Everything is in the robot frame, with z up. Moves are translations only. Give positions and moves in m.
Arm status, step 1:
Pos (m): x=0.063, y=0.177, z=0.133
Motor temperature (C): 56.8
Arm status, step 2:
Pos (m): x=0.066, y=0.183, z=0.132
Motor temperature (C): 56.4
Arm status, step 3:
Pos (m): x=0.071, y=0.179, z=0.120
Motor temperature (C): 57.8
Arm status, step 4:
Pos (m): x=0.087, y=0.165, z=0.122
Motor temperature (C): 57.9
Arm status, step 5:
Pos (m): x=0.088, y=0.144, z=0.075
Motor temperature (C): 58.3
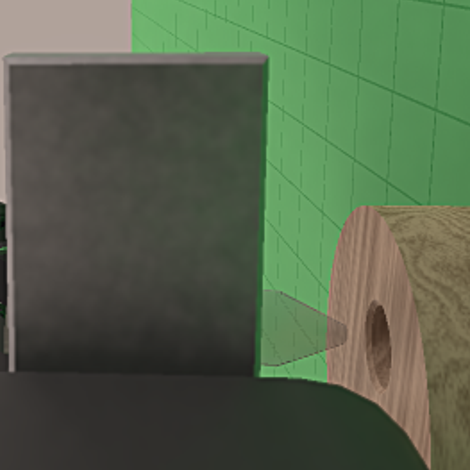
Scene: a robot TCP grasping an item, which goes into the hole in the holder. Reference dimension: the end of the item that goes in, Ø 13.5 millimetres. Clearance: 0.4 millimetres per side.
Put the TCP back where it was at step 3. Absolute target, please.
x=0.071, y=0.179, z=0.120
